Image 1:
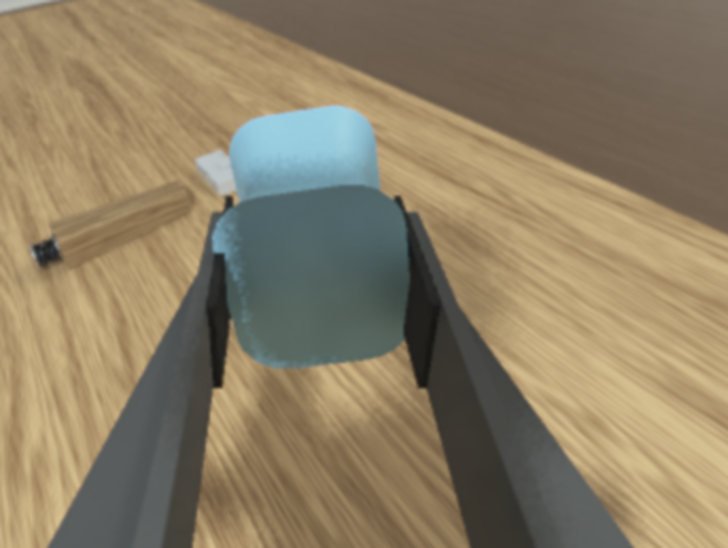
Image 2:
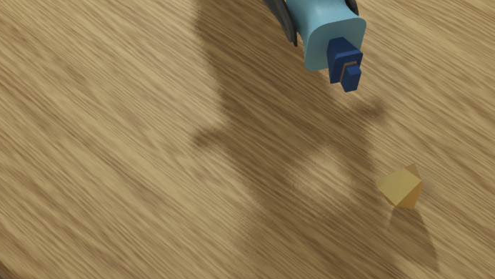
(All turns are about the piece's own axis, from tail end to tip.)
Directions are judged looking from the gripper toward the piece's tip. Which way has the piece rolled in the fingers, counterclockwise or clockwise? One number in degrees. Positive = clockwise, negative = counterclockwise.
-9
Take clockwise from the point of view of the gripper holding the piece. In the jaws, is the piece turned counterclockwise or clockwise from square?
Counterclockwise
